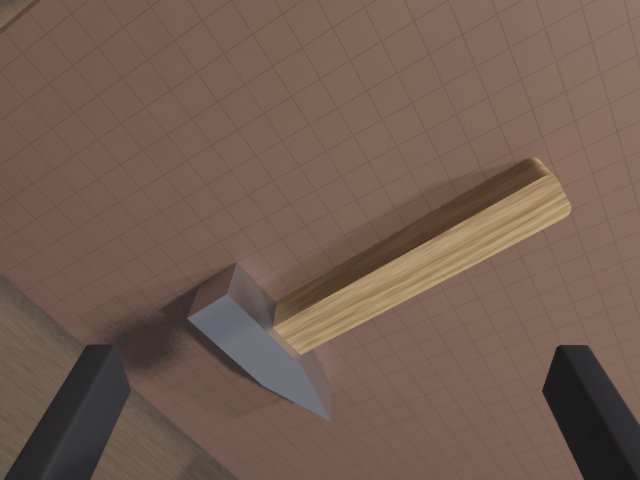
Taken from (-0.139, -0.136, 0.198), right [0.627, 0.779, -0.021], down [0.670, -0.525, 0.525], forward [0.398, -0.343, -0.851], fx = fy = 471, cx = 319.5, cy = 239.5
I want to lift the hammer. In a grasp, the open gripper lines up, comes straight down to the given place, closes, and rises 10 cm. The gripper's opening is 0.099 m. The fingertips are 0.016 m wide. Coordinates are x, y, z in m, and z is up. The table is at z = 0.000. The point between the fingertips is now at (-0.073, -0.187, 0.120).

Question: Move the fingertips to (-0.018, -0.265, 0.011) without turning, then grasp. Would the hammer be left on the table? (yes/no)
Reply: no

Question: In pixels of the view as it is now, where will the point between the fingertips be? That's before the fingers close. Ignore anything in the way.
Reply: (282, 335)

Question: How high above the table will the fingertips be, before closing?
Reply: 0.011 m

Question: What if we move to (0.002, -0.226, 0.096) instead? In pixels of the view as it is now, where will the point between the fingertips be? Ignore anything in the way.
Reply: (376, 479)

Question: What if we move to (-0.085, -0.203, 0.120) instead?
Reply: (252, 370)
